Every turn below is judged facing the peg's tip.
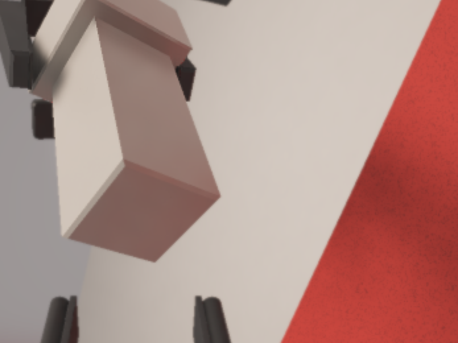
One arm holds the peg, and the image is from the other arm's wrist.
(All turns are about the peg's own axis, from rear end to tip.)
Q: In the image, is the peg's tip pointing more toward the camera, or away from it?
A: Toward
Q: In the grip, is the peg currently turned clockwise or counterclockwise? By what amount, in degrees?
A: Clockwise, 22°
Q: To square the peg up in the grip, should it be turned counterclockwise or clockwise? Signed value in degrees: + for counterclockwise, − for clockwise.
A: 22
